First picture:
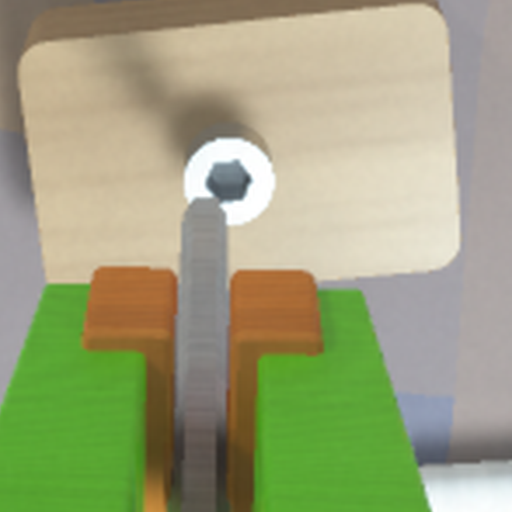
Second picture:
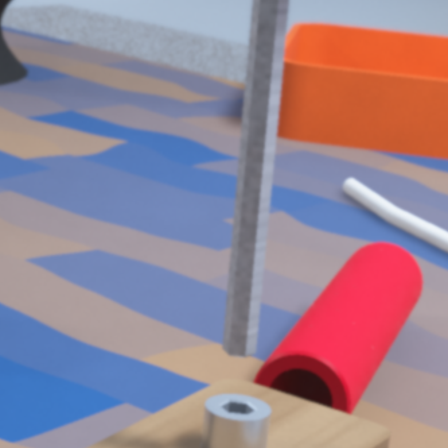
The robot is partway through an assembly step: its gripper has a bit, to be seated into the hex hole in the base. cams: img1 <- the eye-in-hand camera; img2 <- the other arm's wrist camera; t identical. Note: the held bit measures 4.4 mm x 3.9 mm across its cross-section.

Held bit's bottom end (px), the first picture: [205, 214]
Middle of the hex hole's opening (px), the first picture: [228, 182]
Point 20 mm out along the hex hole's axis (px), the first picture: [230, 245]
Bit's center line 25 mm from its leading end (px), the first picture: [203, 295]
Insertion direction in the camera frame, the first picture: [0.03, -0.39, 0.92]
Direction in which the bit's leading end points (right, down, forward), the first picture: [0.03, -0.37, 0.93]
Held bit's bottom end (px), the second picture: [238, 352]
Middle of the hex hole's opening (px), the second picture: [238, 406]
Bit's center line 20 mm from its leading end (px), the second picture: [252, 204]
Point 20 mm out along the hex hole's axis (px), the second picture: [254, 265]
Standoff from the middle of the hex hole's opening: 8.6 mm
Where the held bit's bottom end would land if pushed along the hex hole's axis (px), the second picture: [231, 412]
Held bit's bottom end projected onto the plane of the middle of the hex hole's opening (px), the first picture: [205, 188]

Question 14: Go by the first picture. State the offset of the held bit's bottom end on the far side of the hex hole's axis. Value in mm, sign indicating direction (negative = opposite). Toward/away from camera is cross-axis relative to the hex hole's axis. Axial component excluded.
+0.7

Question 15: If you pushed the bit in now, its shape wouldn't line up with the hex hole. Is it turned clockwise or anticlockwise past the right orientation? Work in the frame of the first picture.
It's turned clockwise past it.

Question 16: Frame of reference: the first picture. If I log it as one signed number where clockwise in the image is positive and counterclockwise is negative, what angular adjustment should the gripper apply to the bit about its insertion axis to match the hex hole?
-7°

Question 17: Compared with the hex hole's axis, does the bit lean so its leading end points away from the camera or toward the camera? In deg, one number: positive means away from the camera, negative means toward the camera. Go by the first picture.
+1

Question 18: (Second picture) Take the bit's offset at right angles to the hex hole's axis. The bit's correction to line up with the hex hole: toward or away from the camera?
Away
